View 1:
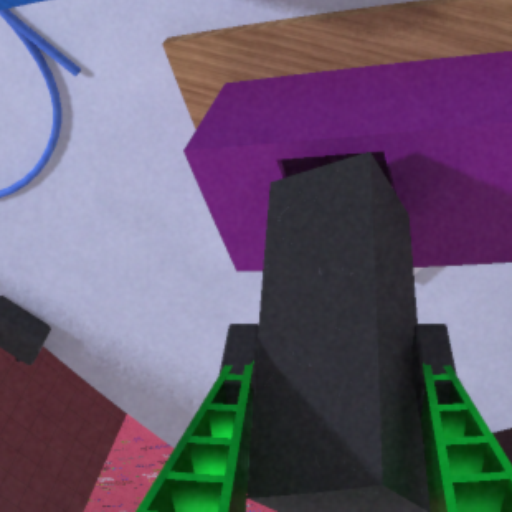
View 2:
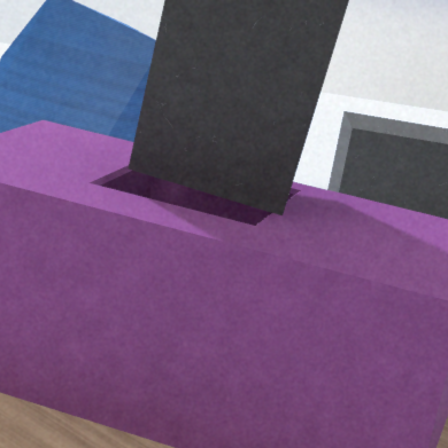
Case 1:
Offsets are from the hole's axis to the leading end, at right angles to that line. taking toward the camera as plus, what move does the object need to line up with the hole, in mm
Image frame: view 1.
-5.3 mm

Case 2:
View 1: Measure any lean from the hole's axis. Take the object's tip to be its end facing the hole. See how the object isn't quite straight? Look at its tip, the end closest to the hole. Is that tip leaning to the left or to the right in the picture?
Left

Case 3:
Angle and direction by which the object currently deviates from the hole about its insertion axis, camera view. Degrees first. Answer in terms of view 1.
10° counterclockwise

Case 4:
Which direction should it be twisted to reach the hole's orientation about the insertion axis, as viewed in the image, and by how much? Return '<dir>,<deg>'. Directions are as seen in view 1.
clockwise,10

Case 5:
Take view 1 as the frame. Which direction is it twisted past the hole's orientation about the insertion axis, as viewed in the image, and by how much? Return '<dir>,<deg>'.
counterclockwise,10

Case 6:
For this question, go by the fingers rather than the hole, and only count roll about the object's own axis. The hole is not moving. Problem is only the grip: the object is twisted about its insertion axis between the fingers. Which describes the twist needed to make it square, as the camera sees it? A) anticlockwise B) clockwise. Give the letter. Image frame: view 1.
B

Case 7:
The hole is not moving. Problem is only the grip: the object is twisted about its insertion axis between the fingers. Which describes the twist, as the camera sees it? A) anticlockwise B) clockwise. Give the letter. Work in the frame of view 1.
A

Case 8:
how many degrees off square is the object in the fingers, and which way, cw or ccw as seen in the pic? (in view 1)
25° ccw

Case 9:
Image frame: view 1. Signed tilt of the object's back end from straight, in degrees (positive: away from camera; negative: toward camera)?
+7°

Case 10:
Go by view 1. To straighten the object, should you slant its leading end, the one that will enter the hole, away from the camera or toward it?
away
